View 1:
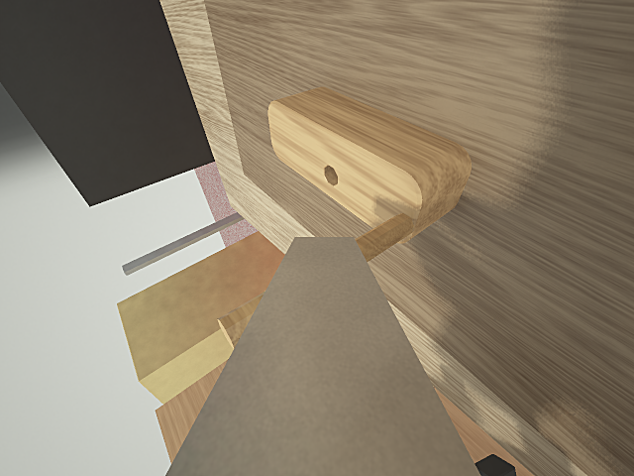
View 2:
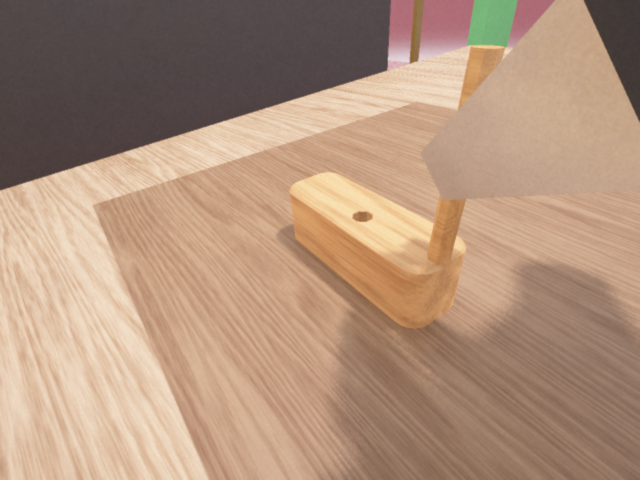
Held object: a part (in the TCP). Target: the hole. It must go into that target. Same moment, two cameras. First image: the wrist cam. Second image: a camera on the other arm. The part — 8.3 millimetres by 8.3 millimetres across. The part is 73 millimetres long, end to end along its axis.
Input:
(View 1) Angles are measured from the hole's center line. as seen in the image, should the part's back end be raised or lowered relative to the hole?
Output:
it should be lowered.
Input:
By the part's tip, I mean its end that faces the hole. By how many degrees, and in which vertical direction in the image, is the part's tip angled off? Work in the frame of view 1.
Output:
2° down
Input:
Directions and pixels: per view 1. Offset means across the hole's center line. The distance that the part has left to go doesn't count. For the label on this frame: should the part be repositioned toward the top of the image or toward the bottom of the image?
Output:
Top
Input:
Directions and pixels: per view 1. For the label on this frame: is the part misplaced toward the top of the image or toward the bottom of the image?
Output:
Bottom
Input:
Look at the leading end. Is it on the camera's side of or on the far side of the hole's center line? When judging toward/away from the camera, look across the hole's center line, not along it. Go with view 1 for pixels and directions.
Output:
Camera's side
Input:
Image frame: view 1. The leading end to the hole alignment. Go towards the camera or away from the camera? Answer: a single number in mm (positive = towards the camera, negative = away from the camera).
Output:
-28.8
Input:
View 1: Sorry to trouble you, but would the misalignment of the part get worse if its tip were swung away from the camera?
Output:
Yes
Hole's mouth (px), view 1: (330,175)
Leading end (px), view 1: (404,223)
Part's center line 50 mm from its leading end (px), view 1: (298,288)
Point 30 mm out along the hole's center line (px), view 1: (276,201)
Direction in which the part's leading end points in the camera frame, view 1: [0.77, -0.41, 0.48]
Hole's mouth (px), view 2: (362,215)
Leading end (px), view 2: (438,258)
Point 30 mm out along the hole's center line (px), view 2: (363,156)
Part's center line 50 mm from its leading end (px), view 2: (468,131)
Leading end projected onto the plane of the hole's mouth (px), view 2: (438,259)
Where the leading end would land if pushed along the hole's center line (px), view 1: (404,223)
